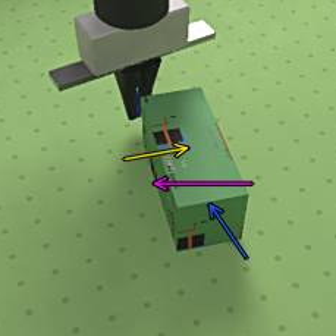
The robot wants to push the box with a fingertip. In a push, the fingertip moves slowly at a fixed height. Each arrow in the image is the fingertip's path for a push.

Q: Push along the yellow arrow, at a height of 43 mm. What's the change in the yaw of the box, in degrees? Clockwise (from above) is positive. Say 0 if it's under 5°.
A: 0

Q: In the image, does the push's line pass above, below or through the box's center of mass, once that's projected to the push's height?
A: Through it

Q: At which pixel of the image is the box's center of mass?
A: (189, 166)

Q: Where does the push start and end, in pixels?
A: From (124, 159) to (186, 148)
